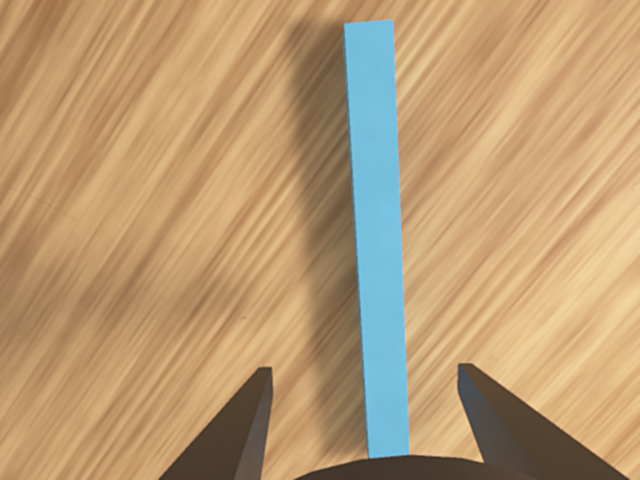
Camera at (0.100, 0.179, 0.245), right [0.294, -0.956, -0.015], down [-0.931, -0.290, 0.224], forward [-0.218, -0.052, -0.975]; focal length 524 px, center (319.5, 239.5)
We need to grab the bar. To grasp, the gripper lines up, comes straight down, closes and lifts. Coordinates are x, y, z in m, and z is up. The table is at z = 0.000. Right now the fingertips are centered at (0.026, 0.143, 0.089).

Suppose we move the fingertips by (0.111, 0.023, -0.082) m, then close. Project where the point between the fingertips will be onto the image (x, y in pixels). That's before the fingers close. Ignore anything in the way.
(382, 45)

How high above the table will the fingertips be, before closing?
0.007 m

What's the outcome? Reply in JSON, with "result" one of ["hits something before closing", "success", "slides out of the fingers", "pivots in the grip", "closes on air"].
{"result": "success"}
